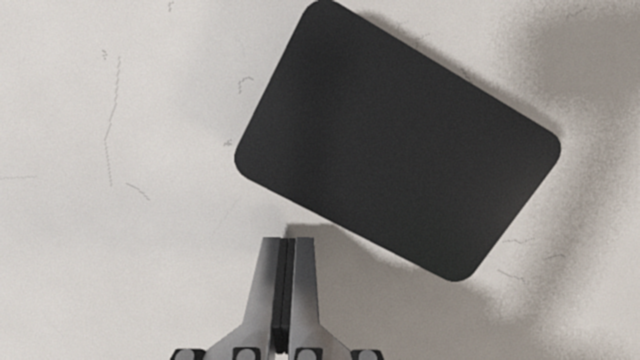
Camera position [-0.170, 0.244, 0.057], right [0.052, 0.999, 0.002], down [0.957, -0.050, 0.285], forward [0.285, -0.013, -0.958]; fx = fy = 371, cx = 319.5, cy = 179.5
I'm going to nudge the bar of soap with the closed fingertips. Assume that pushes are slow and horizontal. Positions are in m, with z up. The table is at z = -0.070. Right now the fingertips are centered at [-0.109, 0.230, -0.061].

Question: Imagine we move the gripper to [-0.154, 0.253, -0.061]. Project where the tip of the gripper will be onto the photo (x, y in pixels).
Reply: [350, 120]

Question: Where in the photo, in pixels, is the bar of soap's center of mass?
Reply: [389, 147]

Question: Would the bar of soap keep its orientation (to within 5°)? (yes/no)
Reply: no

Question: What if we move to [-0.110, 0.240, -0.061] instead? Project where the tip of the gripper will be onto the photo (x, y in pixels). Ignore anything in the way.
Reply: [317, 249]

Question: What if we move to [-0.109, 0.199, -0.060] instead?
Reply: [199, 258]

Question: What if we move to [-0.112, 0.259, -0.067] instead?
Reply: [368, 233]
